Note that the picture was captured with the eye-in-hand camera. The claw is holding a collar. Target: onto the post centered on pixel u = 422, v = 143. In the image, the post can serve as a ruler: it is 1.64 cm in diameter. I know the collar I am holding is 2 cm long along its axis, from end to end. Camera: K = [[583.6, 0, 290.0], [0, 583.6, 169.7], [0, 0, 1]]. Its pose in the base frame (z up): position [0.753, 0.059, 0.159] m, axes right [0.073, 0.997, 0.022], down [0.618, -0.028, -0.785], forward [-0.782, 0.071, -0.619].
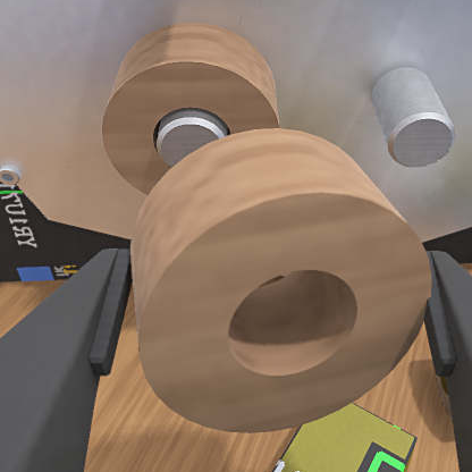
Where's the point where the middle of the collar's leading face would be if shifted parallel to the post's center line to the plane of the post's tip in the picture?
(253, 108)
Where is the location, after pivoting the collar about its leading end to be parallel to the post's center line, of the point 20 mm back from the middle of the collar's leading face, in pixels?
(263, 344)
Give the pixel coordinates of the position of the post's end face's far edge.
(425, 165)
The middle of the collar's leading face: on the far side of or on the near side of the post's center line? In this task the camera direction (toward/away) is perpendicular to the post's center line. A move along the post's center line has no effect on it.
near side
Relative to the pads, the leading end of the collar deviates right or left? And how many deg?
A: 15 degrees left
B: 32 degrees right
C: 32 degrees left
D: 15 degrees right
A
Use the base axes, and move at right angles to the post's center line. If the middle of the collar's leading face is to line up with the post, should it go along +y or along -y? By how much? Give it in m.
+y, 0.0402 m
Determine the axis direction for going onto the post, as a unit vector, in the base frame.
[-1.00, 0.00, 0.00]
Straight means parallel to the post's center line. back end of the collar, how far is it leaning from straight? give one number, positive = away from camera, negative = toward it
-7°
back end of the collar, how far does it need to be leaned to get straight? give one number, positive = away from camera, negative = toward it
+7°
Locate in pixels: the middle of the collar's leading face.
(259, 242)
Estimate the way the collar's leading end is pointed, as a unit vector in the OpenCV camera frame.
[-0.28, -0.45, 0.85]
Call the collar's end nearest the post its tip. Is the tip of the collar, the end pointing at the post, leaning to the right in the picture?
No
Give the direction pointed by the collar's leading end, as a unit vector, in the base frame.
[-0.96, -0.21, -0.17]
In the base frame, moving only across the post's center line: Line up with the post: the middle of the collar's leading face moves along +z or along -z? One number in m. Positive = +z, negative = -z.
-0.0108
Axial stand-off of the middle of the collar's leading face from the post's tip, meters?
0.0419 m
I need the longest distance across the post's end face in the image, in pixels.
61 px
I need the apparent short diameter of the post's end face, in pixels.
46 px
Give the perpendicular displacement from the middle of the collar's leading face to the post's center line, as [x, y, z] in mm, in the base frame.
[0.0, 40.2, -10.8]
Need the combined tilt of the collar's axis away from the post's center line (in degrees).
16 degrees
